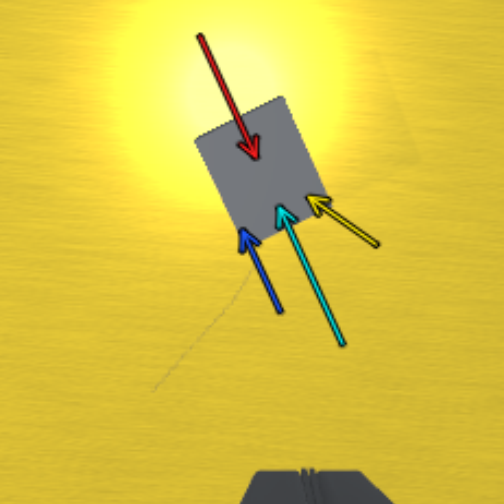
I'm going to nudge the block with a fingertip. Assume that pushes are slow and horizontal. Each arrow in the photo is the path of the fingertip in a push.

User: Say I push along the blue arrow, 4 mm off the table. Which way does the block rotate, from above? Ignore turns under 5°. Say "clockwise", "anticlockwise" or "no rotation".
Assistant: clockwise
